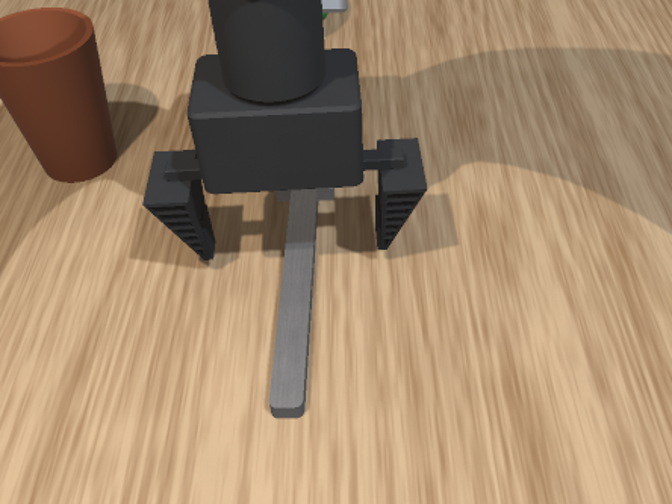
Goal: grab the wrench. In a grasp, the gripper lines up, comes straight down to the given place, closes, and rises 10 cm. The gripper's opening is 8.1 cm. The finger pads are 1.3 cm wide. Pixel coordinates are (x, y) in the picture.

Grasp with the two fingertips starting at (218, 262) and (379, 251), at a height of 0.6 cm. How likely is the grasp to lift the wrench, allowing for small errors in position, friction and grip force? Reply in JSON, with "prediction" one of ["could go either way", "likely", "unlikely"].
{"prediction": "could go either way"}
